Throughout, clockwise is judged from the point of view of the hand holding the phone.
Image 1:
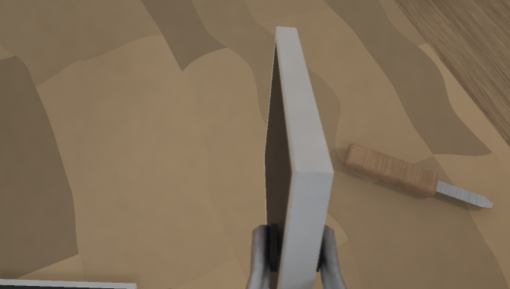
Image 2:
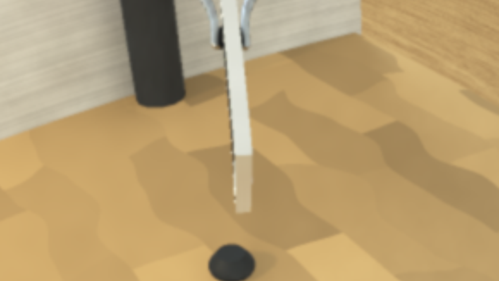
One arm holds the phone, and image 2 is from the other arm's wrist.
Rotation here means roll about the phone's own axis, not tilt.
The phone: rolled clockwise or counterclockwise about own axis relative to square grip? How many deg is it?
Clockwise, 5.3 degrees
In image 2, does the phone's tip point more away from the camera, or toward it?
Toward
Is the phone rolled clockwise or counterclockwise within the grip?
Clockwise
